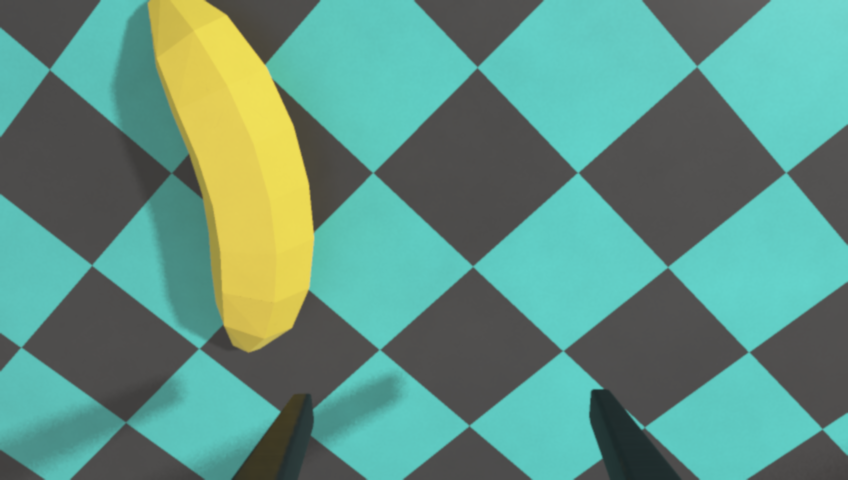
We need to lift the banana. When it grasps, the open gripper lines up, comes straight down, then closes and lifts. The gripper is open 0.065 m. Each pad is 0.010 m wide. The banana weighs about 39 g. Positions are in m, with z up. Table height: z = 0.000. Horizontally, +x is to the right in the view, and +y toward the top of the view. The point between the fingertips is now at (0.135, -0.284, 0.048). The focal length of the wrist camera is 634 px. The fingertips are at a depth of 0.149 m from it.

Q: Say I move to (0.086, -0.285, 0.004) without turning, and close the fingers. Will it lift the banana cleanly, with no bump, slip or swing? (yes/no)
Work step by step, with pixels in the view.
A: Open fingertips: (179, 318) and (393, 314)
Their height above the table: 0.004 m
Way in: clear.
The fingers overlap it by 0.017 m from their tips.
Width at the pads: 0.021 m
Once gripped, the pads press on it about 15° from head-on.
Weight: about 39 g
Center of mass: (243, 189), 0.041 m horizontally from the middle of where it's gripped
The pads can hold that.
Answer: yes

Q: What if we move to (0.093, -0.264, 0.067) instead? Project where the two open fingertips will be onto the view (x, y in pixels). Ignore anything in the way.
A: (77, 376) and (402, 371)
